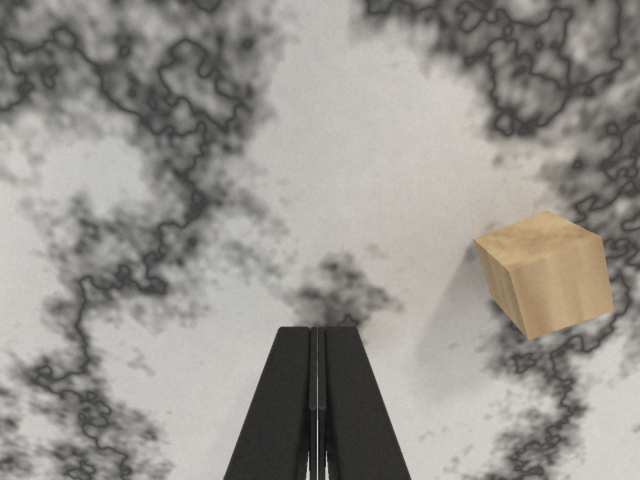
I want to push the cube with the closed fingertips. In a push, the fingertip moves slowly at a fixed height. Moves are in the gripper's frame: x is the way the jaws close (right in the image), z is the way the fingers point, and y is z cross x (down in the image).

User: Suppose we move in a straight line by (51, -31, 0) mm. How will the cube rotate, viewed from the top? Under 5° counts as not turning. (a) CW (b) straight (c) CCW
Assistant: a

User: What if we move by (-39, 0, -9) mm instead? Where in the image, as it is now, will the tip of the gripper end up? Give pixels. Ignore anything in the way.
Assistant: (172, 383)

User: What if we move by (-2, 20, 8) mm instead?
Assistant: (311, 395)

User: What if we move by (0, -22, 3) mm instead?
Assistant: (317, 288)

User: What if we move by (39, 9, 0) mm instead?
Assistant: (446, 385)
